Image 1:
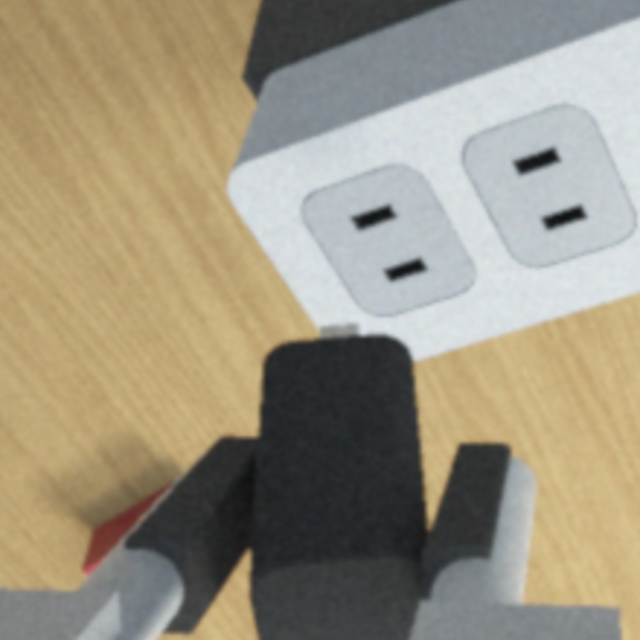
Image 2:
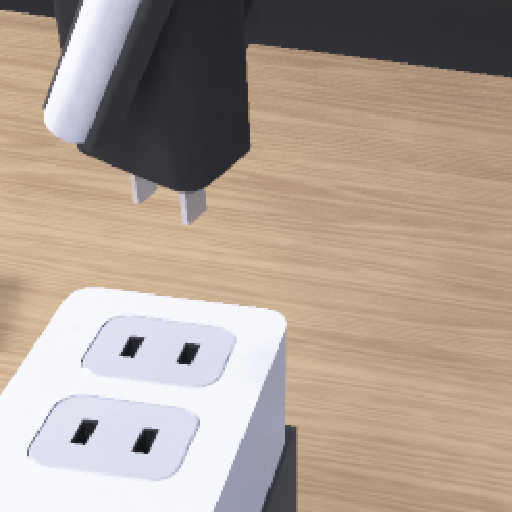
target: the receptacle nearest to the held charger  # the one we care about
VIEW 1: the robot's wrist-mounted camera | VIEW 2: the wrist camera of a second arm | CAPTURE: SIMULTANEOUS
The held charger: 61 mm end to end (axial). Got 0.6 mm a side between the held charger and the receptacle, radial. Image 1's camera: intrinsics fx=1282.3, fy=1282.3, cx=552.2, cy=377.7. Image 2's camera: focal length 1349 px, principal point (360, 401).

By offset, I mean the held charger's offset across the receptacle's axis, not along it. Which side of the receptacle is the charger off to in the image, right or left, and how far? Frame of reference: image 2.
Right, 4 mm
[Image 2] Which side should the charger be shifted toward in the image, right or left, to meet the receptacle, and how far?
Left, 4 mm
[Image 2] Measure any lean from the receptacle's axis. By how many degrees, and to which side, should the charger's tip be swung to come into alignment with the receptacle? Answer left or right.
3 degrees, left
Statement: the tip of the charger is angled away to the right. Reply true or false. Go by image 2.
true
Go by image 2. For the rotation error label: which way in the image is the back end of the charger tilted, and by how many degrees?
Left, 3°
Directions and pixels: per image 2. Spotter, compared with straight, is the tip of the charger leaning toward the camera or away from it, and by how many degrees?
Away from the camera, 9°
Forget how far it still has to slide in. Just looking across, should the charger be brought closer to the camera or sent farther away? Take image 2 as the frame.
closer
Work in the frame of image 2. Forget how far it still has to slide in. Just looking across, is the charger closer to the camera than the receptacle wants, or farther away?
farther away
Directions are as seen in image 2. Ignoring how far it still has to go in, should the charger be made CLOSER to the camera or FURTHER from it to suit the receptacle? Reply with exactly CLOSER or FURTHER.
CLOSER
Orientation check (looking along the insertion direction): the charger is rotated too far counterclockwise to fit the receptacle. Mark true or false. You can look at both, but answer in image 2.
False
